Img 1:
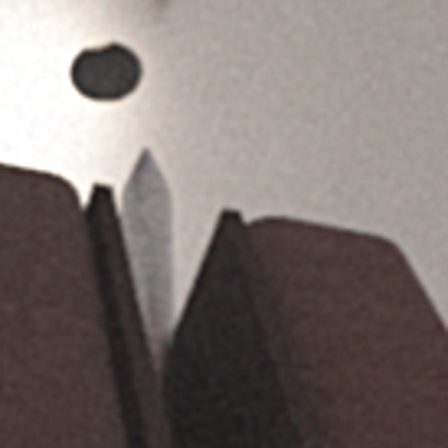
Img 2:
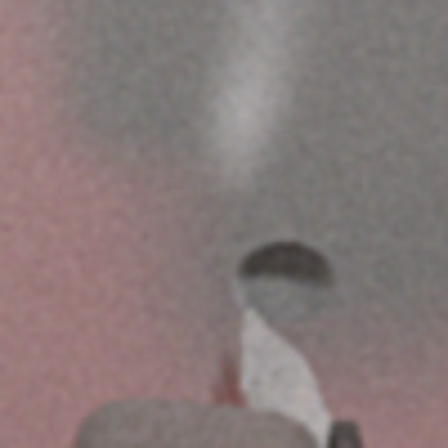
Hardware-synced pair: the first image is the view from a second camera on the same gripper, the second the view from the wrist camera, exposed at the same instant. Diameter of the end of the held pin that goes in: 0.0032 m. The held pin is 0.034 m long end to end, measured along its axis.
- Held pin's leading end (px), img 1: (146, 149)
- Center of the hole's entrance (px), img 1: (105, 72)
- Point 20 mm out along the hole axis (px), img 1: (157, 275)
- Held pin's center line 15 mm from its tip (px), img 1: (147, 309)
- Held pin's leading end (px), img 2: (248, 312)
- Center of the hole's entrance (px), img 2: (284, 283)
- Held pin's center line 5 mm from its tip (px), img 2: (275, 377)
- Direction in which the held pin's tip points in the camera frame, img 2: [-0.10, -0.37, 0.93]
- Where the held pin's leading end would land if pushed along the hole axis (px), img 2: (240, 248)
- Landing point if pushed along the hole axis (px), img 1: (132, 101)
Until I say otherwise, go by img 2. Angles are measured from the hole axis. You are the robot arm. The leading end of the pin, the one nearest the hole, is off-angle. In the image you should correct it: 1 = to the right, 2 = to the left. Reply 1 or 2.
1
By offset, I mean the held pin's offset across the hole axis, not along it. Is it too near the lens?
Yes
